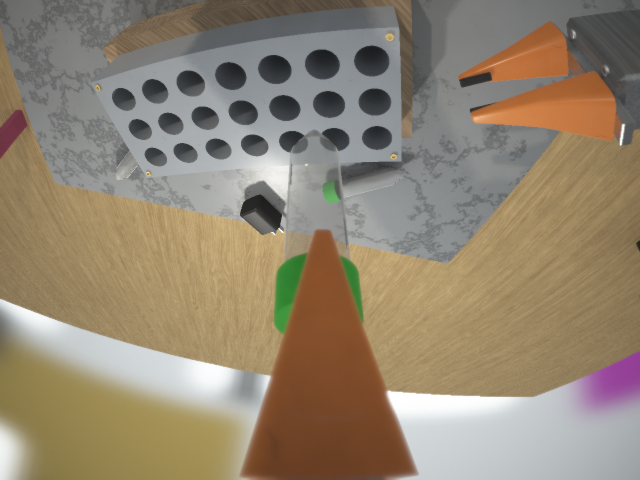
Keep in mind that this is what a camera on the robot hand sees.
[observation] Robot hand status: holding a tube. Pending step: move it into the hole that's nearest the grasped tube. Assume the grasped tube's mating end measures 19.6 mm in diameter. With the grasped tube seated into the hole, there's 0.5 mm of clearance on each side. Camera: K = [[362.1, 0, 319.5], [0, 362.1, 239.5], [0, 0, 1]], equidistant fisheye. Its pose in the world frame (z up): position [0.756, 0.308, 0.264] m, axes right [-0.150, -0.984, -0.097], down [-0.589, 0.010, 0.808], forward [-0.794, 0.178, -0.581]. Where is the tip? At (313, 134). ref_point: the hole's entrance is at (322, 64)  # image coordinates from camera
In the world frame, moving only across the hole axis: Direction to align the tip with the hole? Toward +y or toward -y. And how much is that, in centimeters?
+y, 0.29 cm

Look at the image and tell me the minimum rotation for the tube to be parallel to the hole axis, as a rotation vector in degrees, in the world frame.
[-8, -5, 0]

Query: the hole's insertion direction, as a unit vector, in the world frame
[0.00, 0.00, -1.00]

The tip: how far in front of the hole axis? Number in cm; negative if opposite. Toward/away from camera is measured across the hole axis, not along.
0.13

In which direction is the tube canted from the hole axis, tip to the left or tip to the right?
Left

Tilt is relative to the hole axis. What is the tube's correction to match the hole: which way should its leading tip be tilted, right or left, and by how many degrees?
Right, 5.9 degrees

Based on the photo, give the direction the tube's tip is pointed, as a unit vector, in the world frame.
[-0.09, 0.14, -0.99]

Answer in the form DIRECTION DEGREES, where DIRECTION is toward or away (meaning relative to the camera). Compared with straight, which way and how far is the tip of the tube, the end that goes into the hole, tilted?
away 7.3

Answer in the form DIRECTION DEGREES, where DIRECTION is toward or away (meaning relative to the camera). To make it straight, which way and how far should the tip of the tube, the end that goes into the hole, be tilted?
toward 7.3
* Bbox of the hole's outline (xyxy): [304, 49, 339, 79]
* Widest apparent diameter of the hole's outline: 35 px
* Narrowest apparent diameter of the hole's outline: 30 px
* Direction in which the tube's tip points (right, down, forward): [-0.03, -0.74, 0.67]
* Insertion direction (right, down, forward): [0.10, -0.81, 0.58]
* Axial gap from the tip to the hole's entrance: 7.08 cm
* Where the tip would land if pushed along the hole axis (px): (327, 63)
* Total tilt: 9.4°
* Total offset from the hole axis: 0.30 cm
